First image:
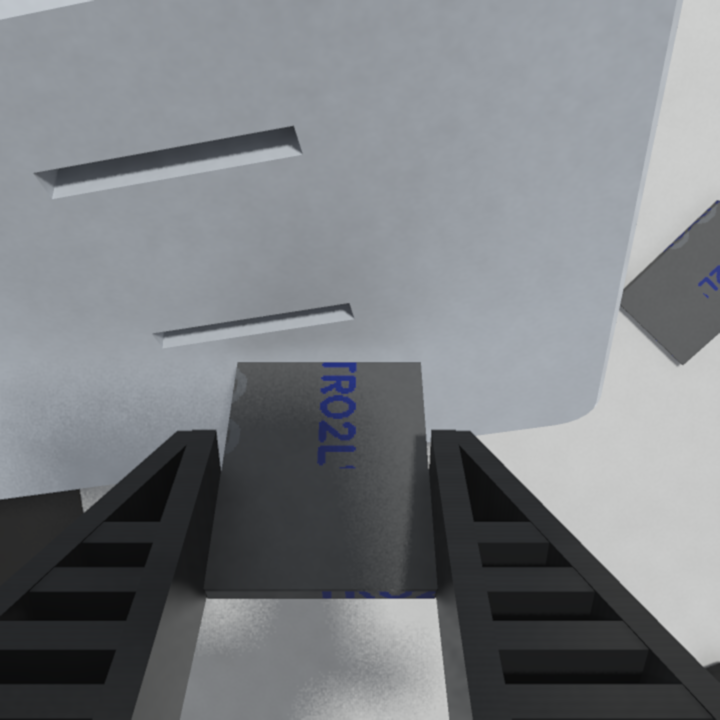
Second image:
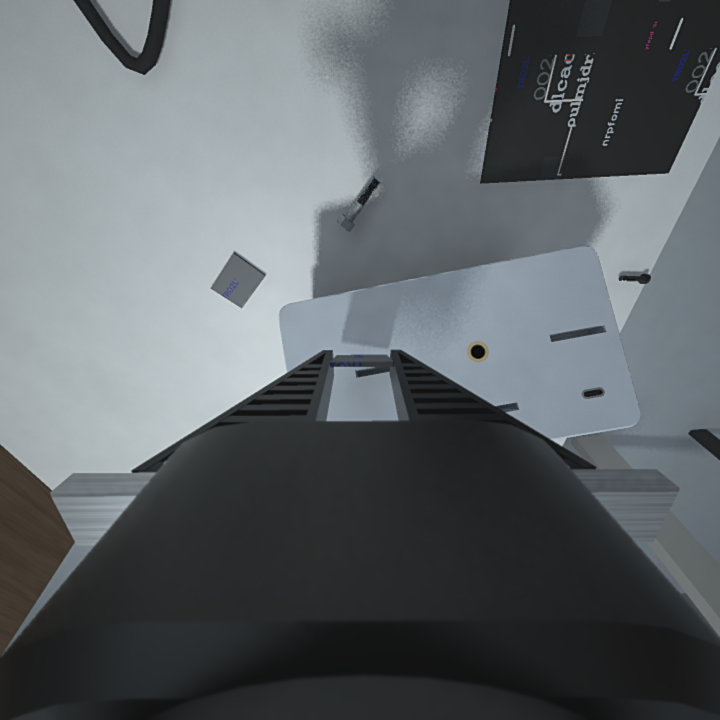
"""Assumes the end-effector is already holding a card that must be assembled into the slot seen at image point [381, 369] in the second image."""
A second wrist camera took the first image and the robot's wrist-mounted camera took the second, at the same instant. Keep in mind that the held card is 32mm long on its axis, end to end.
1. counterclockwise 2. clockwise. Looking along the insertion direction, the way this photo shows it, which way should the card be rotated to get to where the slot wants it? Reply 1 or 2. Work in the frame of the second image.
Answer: 1

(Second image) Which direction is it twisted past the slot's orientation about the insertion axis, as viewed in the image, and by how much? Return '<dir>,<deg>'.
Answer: clockwise,10.0

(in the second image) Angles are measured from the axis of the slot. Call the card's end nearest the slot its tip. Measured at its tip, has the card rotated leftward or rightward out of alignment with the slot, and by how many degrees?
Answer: Leftward, 3.8°

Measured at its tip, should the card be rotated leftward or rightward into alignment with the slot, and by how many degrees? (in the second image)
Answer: Rightward, 3.8°

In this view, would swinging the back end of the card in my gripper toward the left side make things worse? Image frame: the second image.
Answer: No

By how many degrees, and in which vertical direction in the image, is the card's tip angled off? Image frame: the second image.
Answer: 11.0° up

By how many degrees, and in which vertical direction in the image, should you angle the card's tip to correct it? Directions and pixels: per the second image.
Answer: 11.0° down

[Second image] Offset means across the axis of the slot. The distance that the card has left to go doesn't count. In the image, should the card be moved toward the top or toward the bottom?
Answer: Bottom

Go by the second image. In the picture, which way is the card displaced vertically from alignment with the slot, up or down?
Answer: Up

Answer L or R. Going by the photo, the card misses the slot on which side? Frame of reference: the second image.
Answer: L

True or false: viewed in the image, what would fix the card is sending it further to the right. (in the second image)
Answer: True
